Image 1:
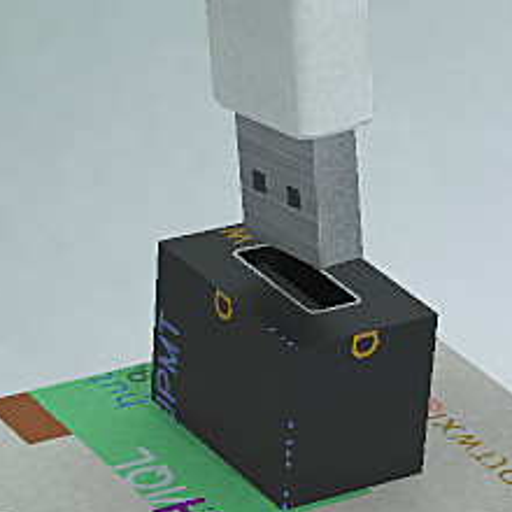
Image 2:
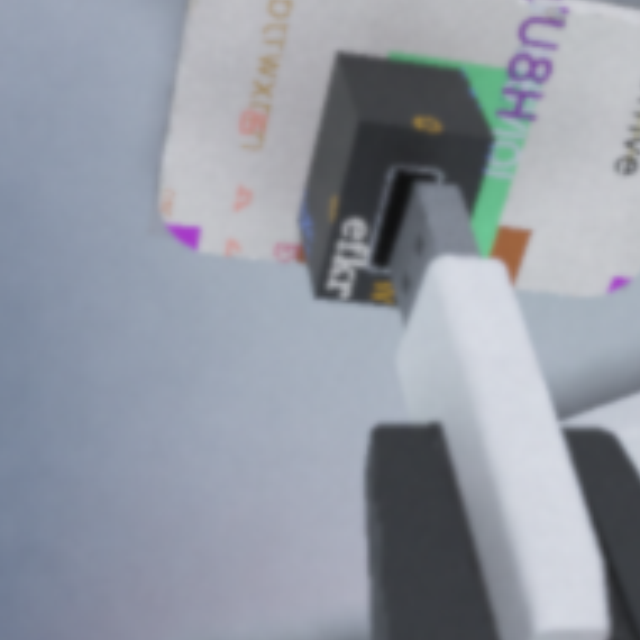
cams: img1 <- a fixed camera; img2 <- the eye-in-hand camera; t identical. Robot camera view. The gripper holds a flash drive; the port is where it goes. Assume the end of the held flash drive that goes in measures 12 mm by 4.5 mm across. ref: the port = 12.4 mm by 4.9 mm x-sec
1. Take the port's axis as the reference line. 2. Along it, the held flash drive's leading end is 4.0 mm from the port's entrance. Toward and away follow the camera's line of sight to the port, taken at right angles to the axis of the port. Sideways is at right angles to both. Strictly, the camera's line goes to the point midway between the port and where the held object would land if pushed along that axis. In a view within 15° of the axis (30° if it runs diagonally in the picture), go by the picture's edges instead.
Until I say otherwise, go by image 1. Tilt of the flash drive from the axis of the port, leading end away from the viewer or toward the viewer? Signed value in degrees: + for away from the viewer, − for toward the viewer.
-5
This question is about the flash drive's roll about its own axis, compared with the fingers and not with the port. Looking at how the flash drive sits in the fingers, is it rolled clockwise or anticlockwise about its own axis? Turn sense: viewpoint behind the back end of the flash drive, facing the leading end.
clockwise
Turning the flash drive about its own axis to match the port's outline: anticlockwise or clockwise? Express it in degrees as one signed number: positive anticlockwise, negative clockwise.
-1
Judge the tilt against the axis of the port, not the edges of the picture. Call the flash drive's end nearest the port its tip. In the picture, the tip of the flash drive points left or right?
right
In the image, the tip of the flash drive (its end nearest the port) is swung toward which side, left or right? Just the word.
right
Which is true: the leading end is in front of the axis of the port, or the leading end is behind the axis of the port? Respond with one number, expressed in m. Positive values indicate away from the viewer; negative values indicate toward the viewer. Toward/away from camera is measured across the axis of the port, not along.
-0.0020
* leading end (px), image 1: [303, 246]
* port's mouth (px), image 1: [296, 276]
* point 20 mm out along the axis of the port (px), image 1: [312, 62]
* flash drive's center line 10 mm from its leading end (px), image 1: [295, 134]
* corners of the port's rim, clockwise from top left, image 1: [234, 253], [281, 242], [359, 301], [311, 312]
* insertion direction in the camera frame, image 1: [-0.08, 0.85, 0.52]
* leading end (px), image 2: [422, 227]
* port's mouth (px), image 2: [403, 221]
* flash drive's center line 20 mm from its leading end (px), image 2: [466, 372]
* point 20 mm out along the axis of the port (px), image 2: [439, 336]
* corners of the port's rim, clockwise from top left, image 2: [394, 167], [440, 173], [411, 272], [367, 267]
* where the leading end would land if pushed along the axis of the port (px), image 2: [415, 206]
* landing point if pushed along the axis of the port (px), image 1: [300, 287]
